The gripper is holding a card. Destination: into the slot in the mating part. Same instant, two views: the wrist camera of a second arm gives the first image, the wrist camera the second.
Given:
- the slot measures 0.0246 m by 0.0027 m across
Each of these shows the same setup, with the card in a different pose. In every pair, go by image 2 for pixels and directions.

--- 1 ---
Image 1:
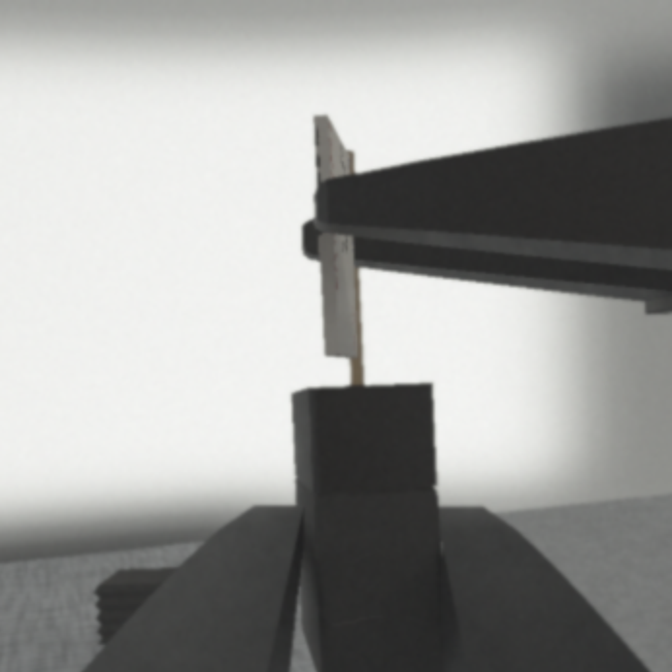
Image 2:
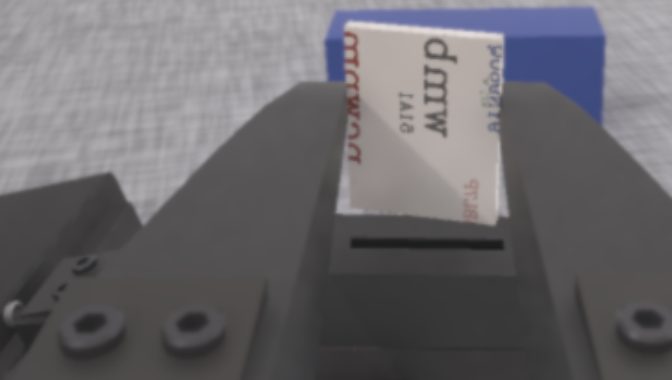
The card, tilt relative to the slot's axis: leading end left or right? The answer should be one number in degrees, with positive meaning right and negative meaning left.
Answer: 2
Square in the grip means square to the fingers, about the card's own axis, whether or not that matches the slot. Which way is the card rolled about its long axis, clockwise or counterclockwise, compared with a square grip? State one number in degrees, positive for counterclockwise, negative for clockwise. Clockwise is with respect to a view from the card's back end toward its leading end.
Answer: -13
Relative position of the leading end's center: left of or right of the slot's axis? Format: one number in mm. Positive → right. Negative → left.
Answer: -1
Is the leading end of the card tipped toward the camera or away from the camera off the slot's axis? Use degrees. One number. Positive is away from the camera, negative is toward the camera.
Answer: 0
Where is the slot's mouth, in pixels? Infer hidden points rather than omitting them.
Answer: (427, 243)
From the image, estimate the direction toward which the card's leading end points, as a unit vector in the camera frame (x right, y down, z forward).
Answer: [-0.01, 0.93, 0.36]
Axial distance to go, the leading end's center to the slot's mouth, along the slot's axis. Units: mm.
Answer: 4 mm

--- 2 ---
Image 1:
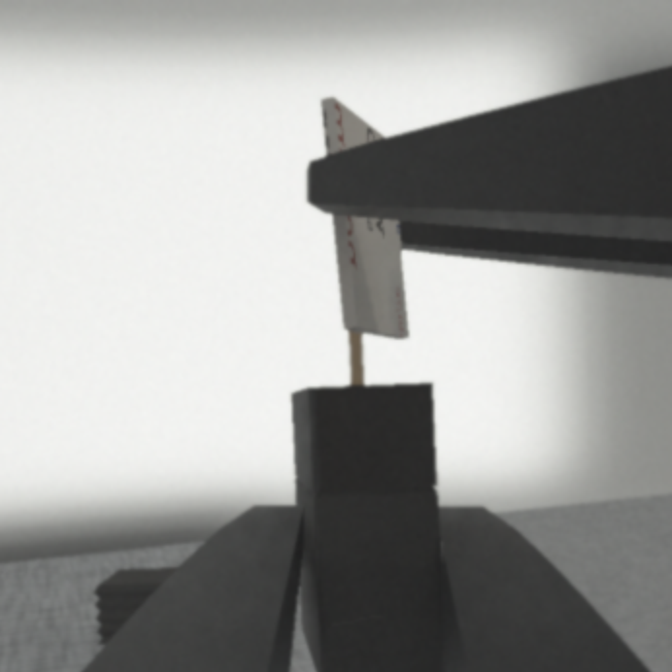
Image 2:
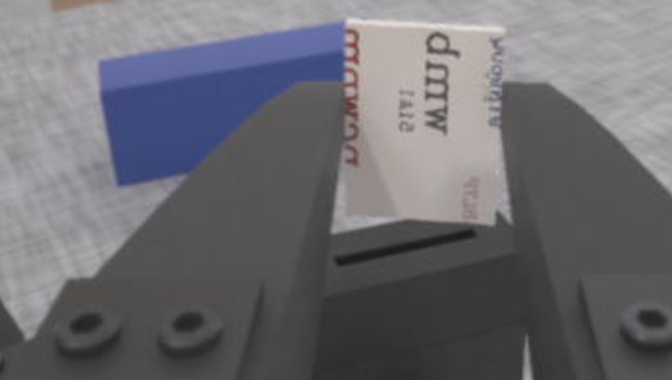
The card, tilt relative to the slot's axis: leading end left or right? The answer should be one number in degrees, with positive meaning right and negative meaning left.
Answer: -1
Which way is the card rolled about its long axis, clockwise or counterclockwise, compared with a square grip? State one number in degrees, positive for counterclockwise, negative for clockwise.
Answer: -7
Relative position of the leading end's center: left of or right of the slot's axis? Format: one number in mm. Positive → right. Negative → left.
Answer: 2
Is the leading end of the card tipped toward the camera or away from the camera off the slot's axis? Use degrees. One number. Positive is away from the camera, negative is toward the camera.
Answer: -3
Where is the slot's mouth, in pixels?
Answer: (407, 246)
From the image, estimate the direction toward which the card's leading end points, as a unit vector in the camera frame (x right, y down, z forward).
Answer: [-0.03, 0.96, 0.27]
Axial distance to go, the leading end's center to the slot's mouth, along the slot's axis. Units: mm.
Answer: 8 mm

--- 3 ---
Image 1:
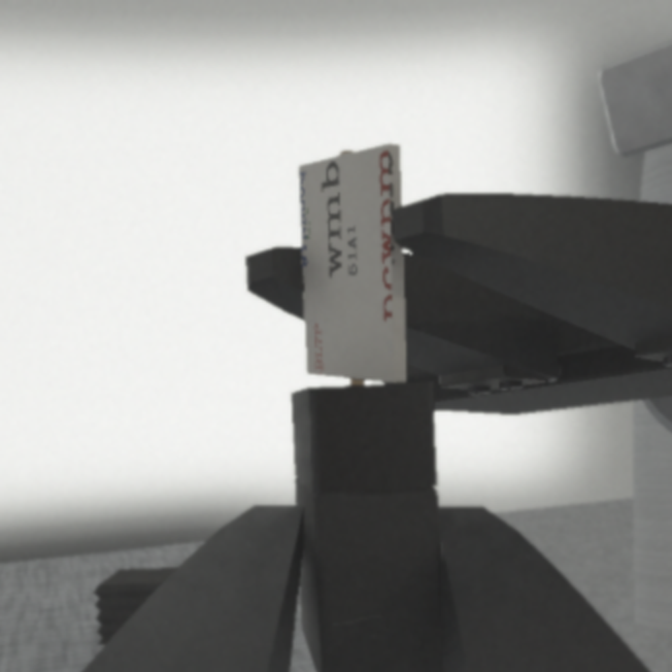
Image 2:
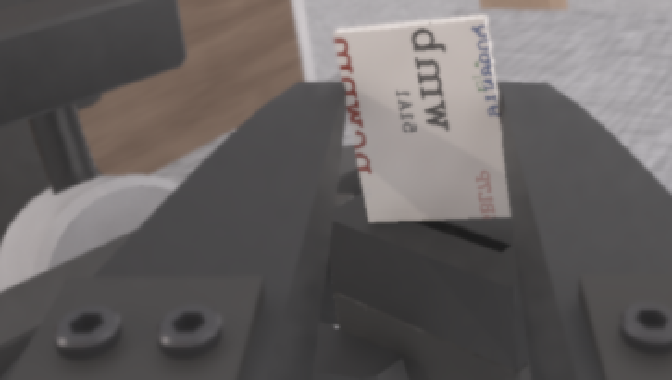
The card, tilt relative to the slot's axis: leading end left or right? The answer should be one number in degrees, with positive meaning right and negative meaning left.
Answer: 5
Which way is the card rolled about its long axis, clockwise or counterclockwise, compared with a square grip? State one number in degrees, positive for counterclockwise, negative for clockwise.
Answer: -15
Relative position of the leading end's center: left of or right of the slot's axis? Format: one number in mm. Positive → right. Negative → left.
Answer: 0
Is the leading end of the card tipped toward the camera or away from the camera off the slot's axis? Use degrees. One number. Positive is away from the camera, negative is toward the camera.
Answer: -4
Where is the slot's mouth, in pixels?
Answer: (443, 226)
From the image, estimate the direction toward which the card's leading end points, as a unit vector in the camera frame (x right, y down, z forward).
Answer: [0.15, 0.96, 0.23]
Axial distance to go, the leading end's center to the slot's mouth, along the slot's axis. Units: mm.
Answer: 1 mm
